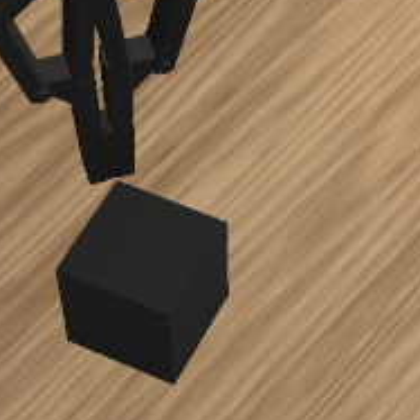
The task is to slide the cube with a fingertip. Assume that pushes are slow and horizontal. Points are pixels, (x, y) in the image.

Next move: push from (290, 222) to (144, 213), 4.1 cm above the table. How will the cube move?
It slides, and turns counterclockwise by about 35° (seen from above).
